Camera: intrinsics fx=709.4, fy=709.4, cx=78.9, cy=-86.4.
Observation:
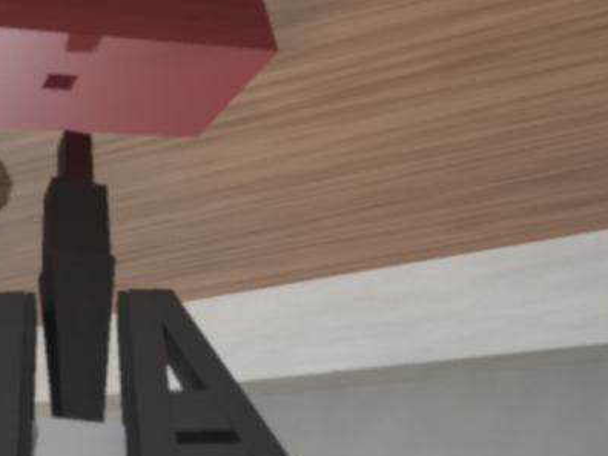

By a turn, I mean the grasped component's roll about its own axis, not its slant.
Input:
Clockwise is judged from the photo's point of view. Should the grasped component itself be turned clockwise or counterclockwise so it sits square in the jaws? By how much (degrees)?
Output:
Counterclockwise, 16°
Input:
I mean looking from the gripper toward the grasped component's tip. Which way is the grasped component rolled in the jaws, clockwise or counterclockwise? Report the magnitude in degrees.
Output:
Clockwise, 16°
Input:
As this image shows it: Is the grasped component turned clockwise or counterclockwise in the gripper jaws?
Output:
Clockwise
